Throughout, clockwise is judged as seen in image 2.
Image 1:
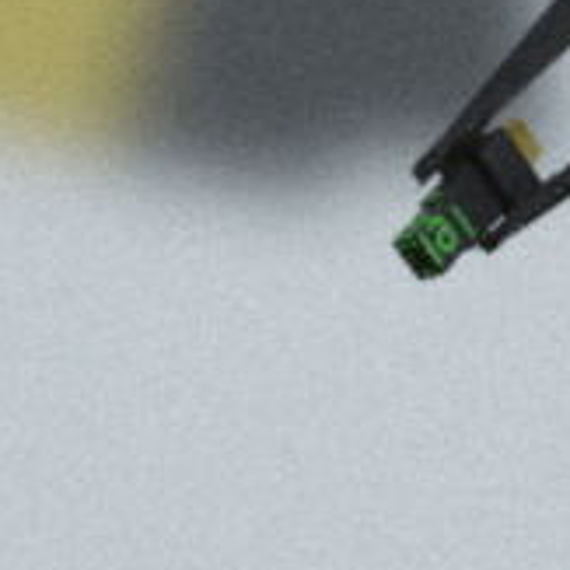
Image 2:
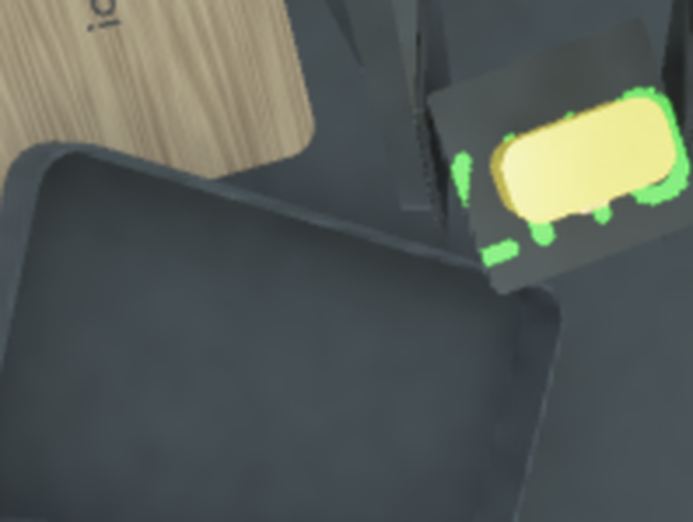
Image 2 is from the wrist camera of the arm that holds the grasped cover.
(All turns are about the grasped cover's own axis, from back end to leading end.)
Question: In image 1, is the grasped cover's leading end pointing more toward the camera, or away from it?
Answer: Toward
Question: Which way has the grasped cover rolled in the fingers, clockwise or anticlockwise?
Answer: Anticlockwise
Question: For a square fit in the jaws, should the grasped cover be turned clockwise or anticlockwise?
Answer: Clockwise
